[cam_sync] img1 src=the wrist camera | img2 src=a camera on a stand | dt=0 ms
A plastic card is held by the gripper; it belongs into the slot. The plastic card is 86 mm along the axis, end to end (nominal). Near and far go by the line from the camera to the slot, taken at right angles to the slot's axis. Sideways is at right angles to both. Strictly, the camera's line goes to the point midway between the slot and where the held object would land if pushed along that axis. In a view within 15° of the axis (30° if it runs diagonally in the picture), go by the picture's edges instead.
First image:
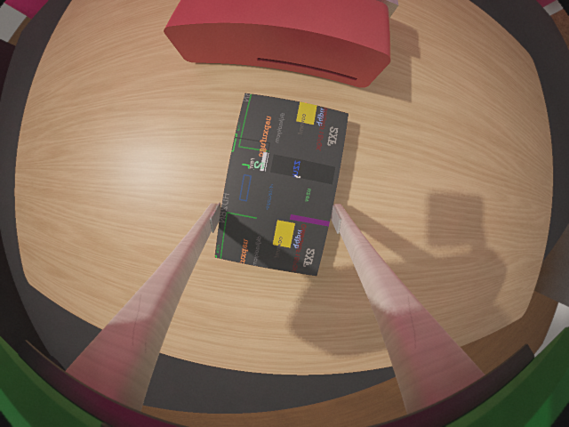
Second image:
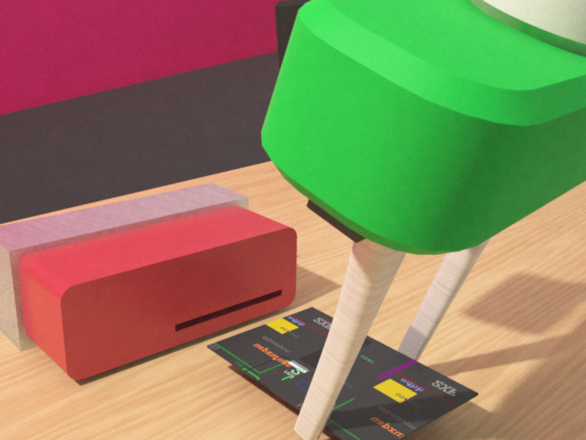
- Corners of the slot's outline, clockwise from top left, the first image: [256, 57], [357, 78], [355, 80], [256, 60]
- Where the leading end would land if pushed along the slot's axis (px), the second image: [228, 305]
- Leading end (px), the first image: [297, 101]
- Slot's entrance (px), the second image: [231, 309]
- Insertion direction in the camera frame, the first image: [0.19, -0.98, -0.09]
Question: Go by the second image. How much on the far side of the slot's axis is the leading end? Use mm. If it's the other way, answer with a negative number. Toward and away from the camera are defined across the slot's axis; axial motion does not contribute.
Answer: -2.9
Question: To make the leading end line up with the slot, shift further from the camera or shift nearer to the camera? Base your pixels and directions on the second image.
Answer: Further
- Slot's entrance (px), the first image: [307, 67]
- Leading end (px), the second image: [262, 325]
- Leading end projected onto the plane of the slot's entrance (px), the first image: [304, 64]
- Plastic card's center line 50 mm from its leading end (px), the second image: [349, 377]
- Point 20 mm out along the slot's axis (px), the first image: [301, 97]
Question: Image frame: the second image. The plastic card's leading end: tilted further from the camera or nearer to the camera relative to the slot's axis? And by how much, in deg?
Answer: 0°
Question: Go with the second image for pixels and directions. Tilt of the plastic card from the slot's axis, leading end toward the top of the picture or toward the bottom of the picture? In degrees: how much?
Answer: 0°
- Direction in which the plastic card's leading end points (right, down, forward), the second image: [-0.65, -0.26, 0.72]
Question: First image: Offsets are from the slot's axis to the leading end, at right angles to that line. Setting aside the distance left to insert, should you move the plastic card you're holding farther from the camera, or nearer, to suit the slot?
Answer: Farther
